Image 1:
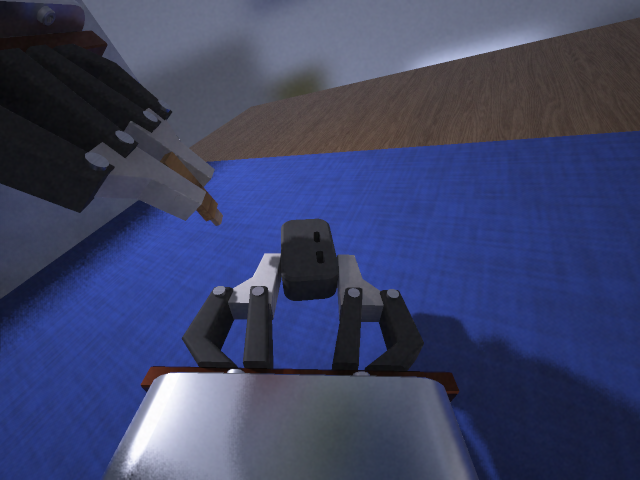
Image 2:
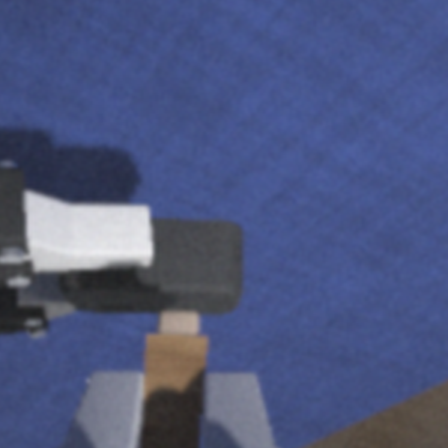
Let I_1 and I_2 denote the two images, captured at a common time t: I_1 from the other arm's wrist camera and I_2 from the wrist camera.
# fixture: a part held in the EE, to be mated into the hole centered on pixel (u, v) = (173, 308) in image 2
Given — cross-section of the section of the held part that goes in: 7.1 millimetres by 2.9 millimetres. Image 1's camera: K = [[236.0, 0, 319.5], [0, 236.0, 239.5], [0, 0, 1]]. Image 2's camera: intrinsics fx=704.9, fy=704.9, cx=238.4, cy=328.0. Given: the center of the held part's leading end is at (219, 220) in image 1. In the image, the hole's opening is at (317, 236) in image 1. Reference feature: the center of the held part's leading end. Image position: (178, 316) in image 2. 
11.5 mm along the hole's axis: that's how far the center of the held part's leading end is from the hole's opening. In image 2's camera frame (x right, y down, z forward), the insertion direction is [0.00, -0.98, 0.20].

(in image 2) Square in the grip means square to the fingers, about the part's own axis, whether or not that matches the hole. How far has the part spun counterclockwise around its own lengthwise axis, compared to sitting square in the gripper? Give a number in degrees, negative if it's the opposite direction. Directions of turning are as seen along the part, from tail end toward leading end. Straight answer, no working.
0
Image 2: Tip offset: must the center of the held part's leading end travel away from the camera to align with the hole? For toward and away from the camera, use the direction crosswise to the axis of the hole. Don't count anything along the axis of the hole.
yes
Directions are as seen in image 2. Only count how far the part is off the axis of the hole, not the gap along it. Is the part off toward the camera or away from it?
toward
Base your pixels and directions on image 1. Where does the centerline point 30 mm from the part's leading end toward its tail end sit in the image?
(167, 161)
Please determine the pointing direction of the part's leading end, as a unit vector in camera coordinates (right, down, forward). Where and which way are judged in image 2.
[0.01, -0.85, 0.53]
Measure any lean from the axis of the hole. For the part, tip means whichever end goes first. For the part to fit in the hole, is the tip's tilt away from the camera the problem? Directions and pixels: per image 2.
Yes
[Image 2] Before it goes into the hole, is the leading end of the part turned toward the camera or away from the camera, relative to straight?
away
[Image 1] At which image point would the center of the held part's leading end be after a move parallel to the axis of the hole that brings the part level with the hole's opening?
(225, 239)
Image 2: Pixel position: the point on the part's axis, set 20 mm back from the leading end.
(172, 421)
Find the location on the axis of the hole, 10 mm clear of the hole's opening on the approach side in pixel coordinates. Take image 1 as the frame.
(317, 220)
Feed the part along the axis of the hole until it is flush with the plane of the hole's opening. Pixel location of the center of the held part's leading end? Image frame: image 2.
(180, 252)
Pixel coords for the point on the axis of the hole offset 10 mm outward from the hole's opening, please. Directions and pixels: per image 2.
(172, 349)
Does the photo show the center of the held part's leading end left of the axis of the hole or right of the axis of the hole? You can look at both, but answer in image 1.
left
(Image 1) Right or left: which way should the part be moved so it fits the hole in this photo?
right
